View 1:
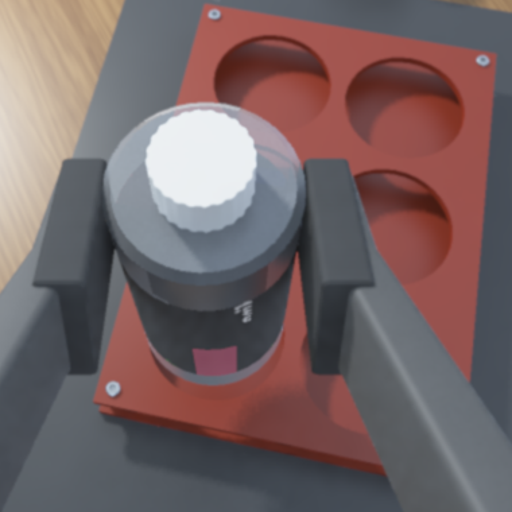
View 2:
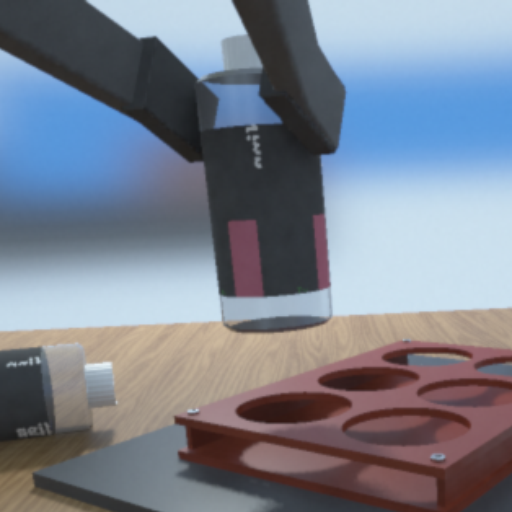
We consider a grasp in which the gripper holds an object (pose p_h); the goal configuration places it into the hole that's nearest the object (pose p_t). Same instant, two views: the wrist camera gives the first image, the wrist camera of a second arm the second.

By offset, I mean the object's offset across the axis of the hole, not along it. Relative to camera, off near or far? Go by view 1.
Near
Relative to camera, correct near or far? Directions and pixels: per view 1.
Far
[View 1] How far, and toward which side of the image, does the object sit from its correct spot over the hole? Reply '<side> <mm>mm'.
left 0.9mm
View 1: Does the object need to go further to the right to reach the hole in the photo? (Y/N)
Y
